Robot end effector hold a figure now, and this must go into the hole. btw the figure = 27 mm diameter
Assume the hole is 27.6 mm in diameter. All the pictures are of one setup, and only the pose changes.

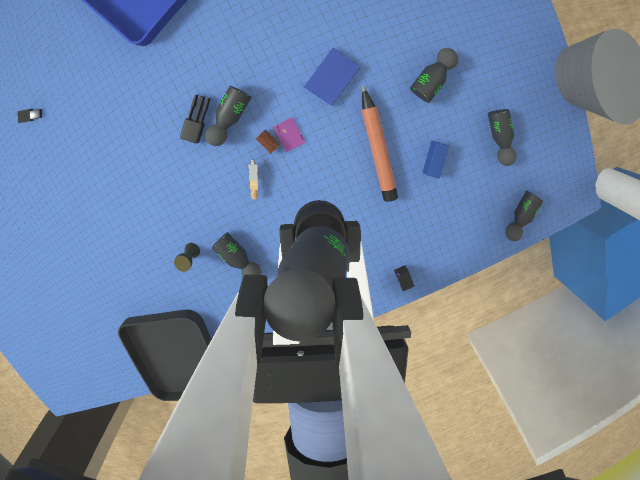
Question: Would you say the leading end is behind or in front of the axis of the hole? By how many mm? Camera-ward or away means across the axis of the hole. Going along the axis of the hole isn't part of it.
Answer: In front, 4.0 mm
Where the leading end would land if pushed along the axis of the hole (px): (317, 230)

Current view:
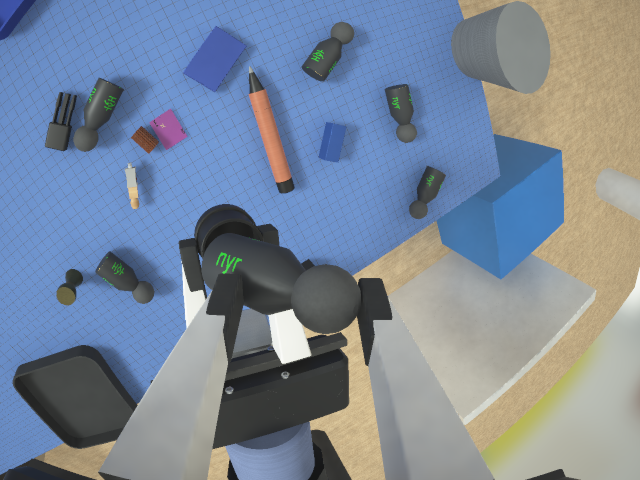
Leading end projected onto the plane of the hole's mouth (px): (222, 255)

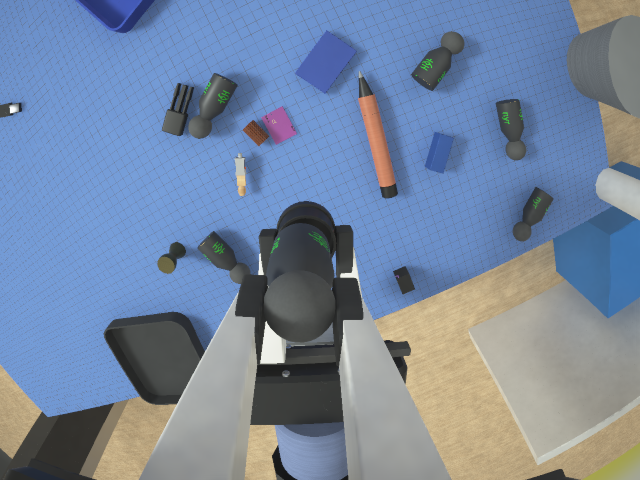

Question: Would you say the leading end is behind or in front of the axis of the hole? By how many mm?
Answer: In front, 0.9 mm
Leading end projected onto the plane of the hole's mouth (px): (301, 242)

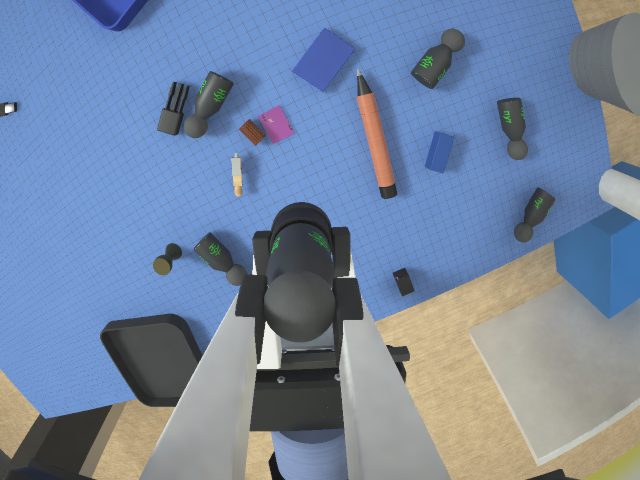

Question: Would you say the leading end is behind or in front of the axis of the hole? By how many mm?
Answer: 0.0 mm
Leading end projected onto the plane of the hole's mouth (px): (301, 247)

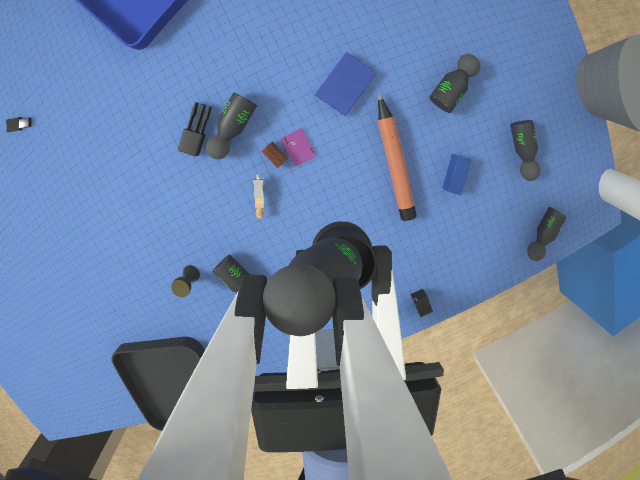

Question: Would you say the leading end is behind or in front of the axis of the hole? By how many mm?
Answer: In front, 3.4 mm
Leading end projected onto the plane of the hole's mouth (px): (333, 262)

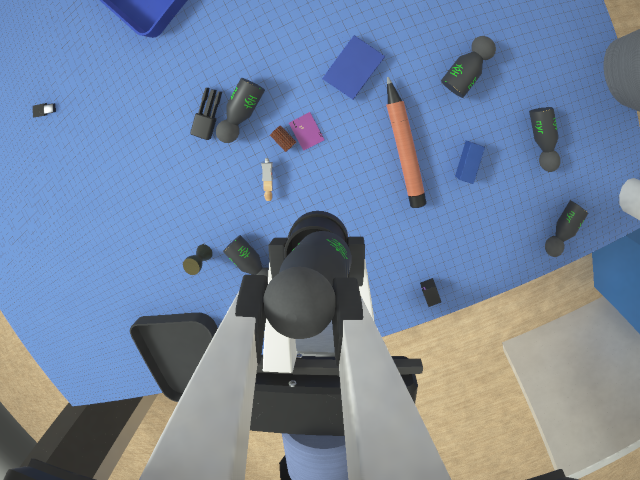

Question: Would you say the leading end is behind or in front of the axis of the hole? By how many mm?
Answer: In front, 1.9 mm
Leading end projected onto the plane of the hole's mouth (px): (324, 254)

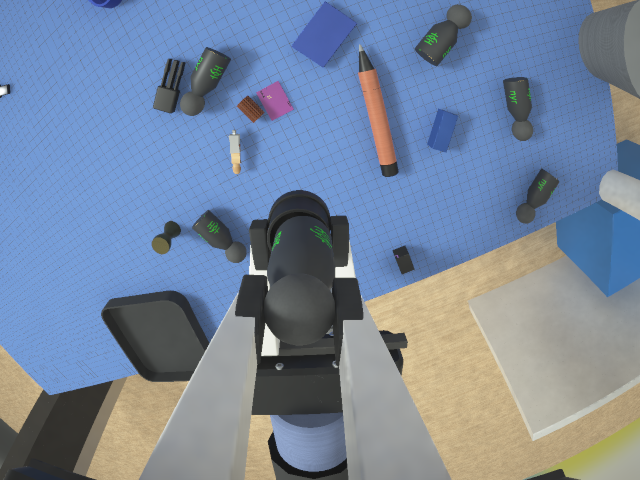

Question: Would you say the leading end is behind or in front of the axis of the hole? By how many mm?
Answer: Behind, 0.4 mm
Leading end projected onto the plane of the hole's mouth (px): (303, 240)
